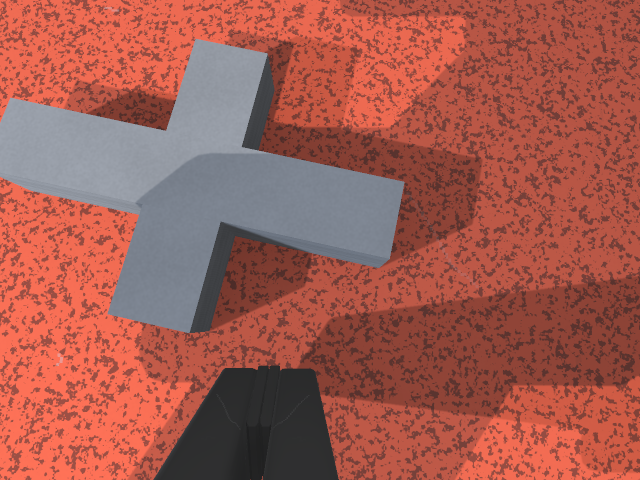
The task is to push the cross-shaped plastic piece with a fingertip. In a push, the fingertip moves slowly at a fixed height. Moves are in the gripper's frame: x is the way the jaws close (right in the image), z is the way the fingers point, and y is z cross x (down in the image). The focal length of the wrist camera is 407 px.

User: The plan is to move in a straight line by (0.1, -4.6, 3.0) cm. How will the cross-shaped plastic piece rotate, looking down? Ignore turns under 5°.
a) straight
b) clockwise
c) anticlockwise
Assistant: c
